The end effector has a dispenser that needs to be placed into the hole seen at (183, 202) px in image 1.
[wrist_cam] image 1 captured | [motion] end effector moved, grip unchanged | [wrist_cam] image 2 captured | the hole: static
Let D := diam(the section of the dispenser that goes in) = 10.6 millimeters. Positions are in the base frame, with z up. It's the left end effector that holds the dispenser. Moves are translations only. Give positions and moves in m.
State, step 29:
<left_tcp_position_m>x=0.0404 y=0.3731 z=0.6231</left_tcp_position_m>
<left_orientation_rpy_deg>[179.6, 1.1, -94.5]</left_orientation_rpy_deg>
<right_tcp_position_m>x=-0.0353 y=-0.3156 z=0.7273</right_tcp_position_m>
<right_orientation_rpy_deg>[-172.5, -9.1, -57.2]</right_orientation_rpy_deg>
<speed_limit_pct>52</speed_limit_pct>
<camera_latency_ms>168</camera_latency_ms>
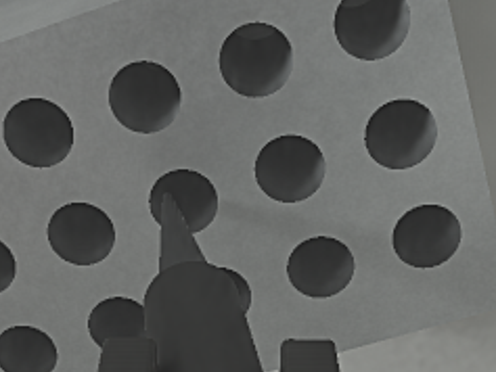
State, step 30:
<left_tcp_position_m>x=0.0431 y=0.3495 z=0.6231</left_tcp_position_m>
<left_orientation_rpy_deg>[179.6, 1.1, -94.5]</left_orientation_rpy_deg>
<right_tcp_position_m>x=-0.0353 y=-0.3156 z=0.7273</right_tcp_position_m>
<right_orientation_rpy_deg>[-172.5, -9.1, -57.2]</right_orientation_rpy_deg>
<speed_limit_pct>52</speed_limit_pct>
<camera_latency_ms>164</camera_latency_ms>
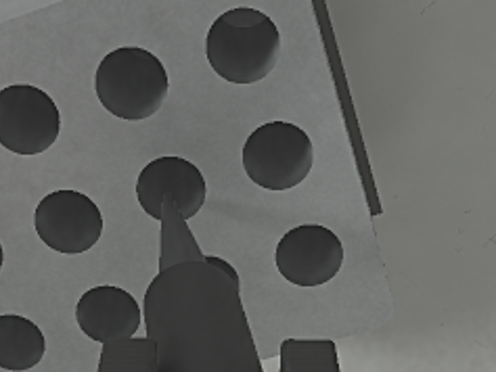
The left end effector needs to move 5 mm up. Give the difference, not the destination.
x=0.0000 y=0.0000 z=0.0050
